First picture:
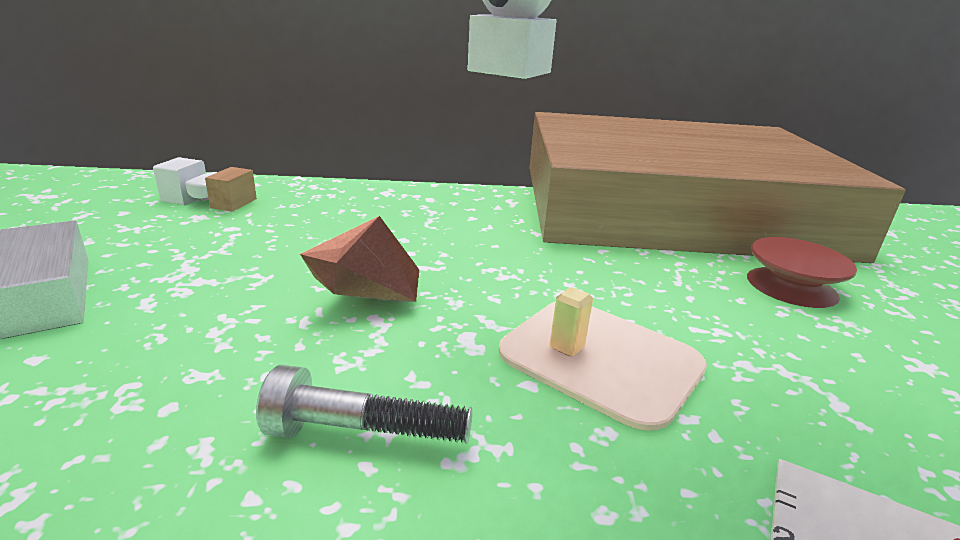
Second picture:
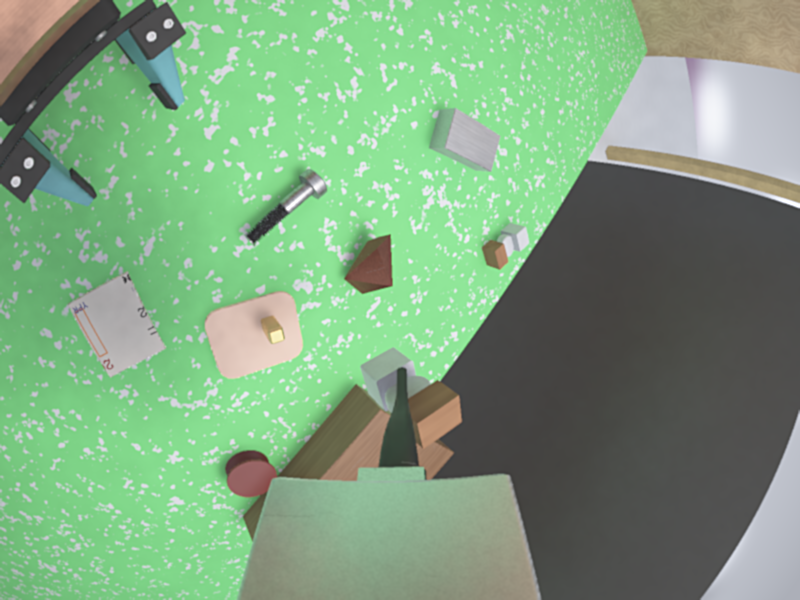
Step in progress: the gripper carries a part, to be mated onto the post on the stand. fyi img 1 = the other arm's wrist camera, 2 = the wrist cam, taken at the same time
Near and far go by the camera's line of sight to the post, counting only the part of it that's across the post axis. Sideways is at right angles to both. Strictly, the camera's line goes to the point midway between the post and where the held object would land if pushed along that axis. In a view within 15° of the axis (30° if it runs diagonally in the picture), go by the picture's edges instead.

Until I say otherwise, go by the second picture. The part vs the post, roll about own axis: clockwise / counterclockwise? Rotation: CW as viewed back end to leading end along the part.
Counterclockwise
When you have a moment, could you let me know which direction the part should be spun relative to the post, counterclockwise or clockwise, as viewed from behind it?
Clockwise
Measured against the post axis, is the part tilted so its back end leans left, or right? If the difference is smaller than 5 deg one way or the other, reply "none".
none
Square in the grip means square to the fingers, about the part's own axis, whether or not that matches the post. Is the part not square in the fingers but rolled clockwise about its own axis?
No
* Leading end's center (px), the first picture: (509, 71)
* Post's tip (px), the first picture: (575, 294)
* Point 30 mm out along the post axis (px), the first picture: (588, 208)
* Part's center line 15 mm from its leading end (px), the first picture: (514, 18)
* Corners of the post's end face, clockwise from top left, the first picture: (560, 294), (571, 286), (589, 293), (579, 301)
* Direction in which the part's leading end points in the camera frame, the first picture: [-0.06, 0.89, 0.46]
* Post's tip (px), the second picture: (277, 336)
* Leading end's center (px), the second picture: (381, 371)
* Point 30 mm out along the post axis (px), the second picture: (292, 359)
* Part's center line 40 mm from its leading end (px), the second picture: (432, 415)
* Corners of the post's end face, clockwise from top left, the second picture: (270, 333), (281, 329), (283, 339), (272, 343)
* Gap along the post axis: 65.2 mm
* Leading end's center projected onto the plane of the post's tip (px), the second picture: (327, 321)
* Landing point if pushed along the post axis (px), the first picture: (495, 260)
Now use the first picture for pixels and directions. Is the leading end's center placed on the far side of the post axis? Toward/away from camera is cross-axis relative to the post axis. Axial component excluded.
Yes
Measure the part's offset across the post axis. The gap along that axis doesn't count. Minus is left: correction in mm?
28.7 mm
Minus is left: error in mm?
-28.7 mm
